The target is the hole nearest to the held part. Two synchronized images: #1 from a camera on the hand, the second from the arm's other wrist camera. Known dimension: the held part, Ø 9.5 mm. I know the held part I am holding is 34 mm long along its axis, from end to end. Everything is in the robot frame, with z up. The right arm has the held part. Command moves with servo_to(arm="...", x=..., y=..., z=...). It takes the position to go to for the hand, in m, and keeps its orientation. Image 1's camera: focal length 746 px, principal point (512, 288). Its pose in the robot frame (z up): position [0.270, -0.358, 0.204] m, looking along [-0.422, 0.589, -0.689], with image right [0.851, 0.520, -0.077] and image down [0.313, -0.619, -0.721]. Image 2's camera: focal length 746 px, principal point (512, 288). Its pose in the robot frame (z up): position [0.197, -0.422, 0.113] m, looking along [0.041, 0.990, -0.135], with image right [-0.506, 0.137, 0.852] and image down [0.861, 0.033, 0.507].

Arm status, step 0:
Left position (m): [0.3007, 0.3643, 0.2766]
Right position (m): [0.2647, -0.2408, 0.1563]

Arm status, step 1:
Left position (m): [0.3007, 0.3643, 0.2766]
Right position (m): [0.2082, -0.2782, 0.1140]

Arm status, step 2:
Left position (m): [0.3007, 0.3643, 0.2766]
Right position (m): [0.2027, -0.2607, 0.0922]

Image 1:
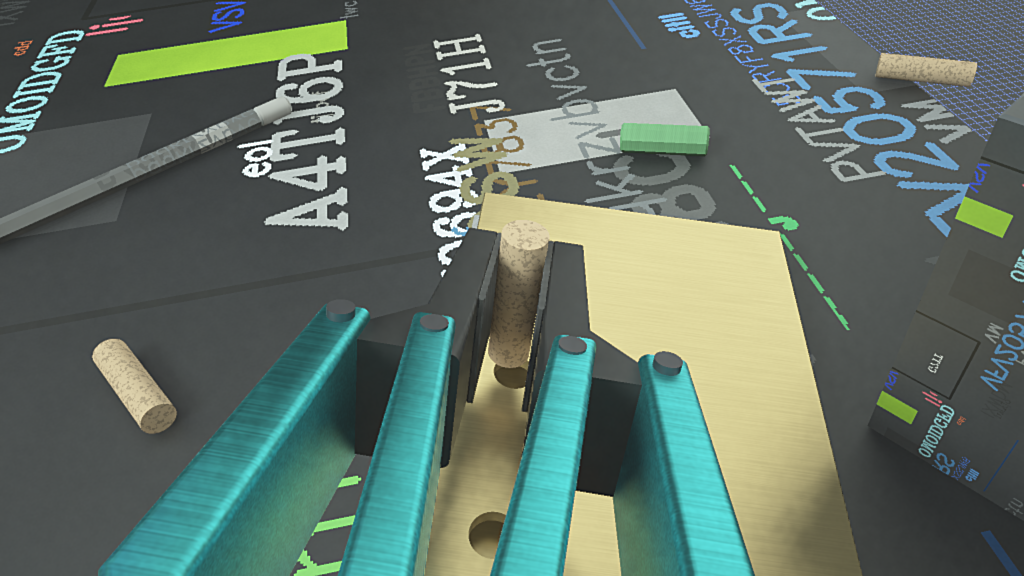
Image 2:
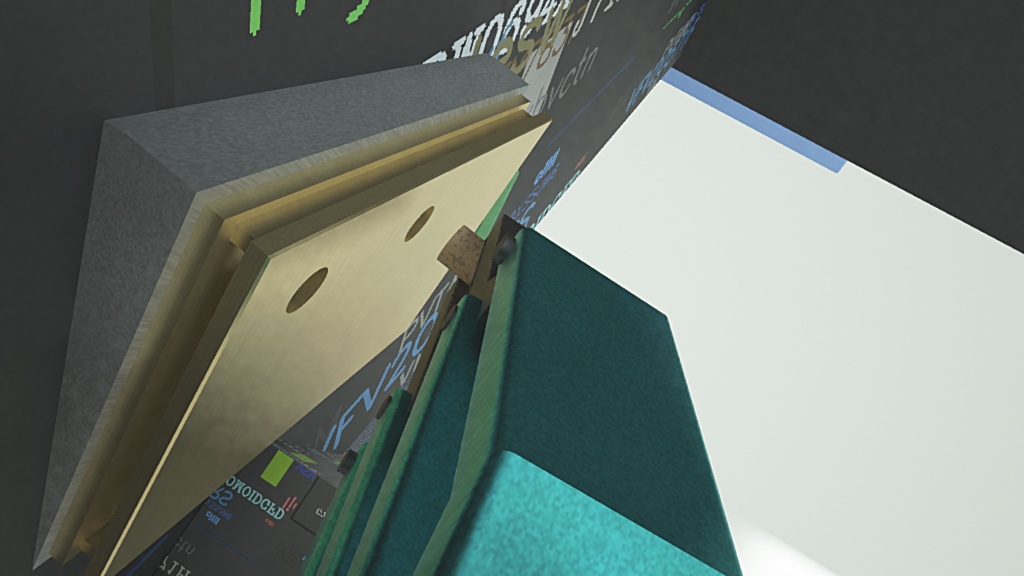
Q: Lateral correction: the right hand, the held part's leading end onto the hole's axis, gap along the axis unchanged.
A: servo_to(arm="right", x=0.2040, y=-0.2589, z=0.0919)
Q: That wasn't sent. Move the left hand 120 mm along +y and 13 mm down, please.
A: servo_to(arm="left", x=0.3007, y=0.4843, z=0.2636)
